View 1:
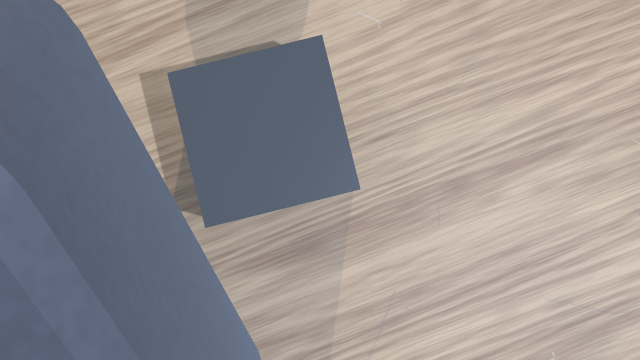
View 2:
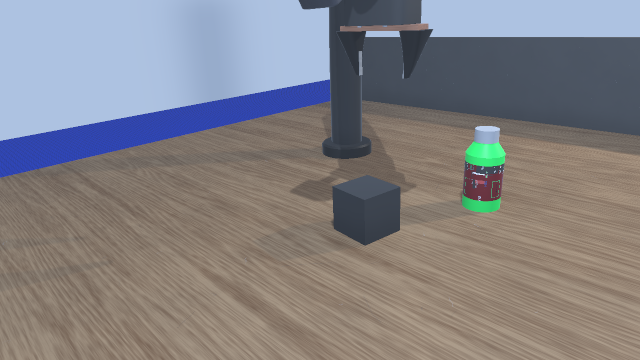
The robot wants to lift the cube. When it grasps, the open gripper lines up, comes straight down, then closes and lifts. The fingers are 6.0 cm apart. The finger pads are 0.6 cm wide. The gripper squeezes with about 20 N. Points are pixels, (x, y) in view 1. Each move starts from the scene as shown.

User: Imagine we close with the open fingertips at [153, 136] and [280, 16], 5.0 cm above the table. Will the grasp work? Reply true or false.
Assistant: false

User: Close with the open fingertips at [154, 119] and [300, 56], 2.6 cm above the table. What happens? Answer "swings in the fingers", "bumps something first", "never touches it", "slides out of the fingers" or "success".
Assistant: bumps something first
